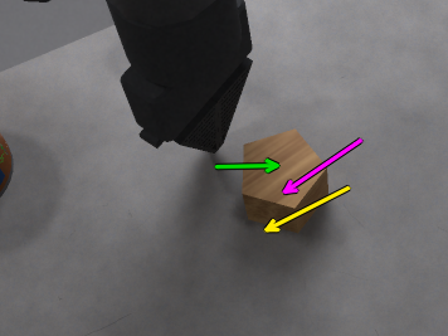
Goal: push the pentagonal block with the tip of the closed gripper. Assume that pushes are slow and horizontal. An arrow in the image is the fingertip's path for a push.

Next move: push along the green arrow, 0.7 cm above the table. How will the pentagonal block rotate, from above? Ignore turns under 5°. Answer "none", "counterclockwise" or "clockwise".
clockwise
